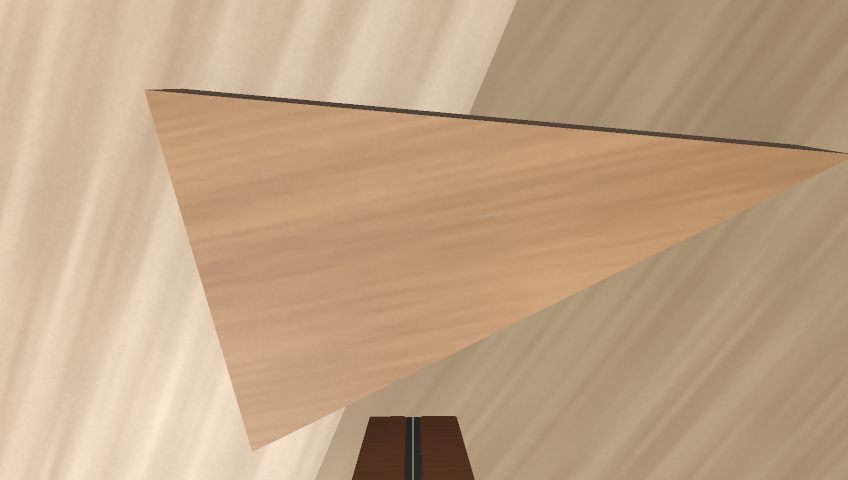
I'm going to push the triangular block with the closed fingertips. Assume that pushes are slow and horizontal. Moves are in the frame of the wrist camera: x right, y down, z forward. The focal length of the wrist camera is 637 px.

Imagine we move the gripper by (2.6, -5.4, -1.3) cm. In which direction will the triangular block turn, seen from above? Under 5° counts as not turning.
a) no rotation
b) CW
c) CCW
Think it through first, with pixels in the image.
The push goes from (413, 446) to (549, 180).
In the image, it goes mostly up.
The center of mass is at (415, 230).
The push's line passes right of the center of mass.
Pushing up, right of the center of mass, turns it counterclockwise.
Answer: c

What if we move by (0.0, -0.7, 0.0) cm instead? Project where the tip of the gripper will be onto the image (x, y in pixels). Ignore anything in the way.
(413, 414)

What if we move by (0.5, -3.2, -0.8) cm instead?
(439, 296)

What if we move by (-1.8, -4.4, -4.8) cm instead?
(267, 233)
